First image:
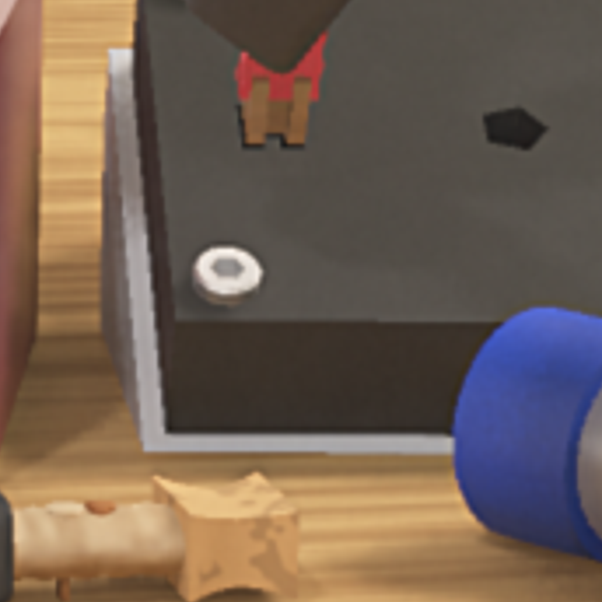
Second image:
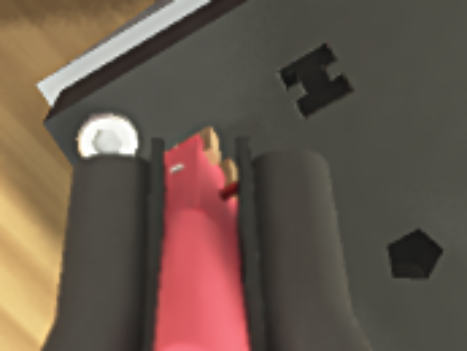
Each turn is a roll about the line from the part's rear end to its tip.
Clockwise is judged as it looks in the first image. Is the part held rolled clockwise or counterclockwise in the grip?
Counterclockwise
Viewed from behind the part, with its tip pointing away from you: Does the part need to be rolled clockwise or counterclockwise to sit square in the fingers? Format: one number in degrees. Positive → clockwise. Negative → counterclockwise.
30
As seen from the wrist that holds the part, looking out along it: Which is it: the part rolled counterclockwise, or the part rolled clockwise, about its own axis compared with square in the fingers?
Counterclockwise
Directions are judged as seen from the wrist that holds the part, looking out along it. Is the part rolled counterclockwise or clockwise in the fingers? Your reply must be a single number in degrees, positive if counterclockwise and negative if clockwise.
30
